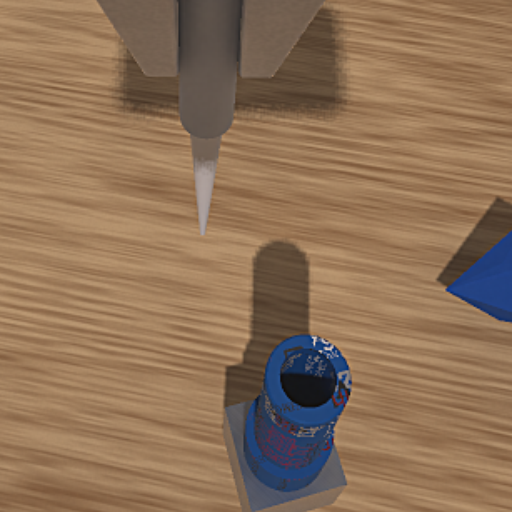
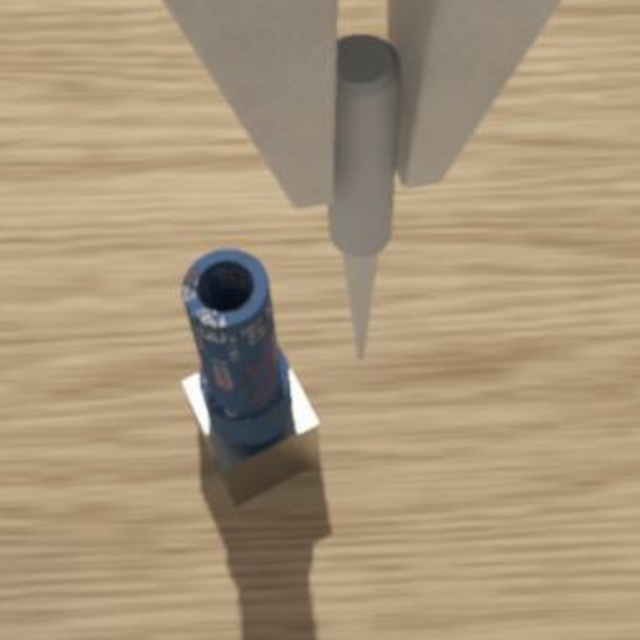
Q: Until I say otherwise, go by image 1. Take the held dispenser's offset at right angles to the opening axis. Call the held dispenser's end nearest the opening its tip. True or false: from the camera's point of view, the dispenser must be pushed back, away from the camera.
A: False

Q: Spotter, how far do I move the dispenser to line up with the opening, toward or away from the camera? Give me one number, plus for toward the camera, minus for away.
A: +21 mm

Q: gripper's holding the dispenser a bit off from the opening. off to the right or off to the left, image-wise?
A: to the left

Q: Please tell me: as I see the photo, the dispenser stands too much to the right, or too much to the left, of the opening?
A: Too much to the left

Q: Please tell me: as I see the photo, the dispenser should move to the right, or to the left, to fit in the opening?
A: To the right
